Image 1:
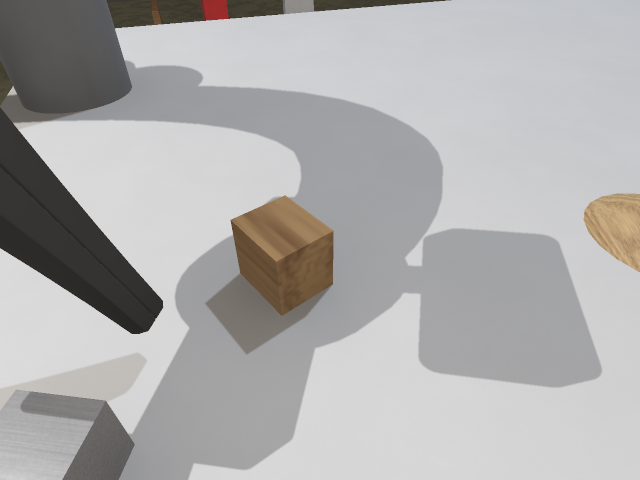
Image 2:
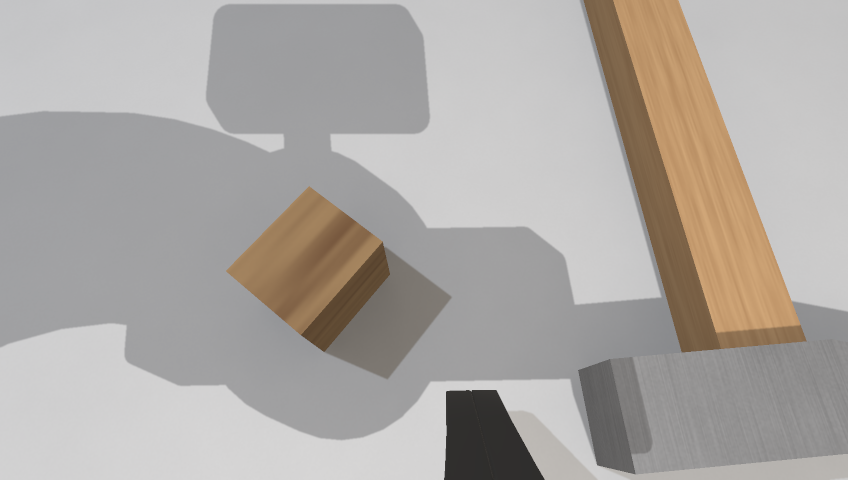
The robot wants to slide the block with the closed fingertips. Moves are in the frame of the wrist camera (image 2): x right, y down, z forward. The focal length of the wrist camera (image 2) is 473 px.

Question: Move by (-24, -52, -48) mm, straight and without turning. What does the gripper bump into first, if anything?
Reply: Nothing

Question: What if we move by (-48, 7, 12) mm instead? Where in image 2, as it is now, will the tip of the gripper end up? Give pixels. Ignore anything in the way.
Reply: (298, 407)

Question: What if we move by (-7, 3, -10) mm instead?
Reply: (444, 425)
